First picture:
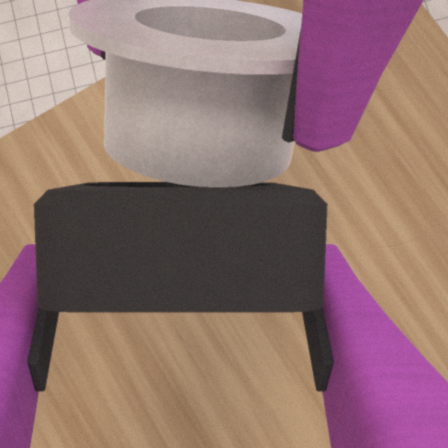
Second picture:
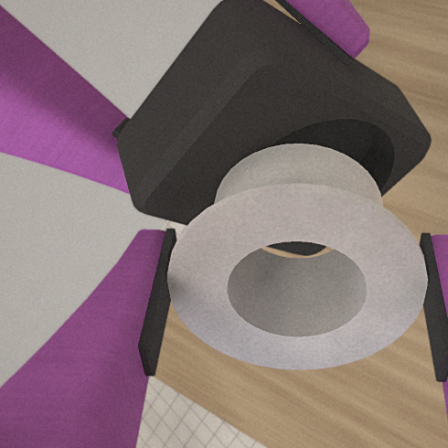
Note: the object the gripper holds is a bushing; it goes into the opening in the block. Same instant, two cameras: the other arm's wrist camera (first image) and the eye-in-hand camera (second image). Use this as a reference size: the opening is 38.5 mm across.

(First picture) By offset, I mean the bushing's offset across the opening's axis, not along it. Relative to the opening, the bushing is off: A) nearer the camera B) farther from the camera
A
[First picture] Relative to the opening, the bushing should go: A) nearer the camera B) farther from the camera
B
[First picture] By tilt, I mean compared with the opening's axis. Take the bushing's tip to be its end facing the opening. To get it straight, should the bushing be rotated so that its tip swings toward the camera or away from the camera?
Toward the camera
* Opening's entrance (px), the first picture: (177, 184)
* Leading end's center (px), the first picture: (197, 146)
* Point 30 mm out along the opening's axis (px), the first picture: (177, 31)
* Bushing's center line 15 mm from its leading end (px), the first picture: (205, 69)
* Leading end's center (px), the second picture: (298, 214)
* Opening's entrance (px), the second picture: (316, 184)
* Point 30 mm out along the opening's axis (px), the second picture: (368, 292)
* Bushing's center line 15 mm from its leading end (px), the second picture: (297, 262)
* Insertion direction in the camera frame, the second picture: [-0.33, -0.78, 0.54]
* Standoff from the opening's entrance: 7 mm
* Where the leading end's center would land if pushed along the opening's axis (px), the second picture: (287, 189)
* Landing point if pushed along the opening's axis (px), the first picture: (197, 185)
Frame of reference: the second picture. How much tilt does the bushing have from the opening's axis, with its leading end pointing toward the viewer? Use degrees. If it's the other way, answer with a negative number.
-18
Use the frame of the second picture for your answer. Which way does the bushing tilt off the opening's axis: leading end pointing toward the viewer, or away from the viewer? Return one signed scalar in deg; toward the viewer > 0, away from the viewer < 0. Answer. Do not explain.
-18
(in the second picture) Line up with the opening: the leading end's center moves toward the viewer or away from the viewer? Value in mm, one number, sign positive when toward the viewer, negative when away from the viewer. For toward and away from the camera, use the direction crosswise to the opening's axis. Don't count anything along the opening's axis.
-3
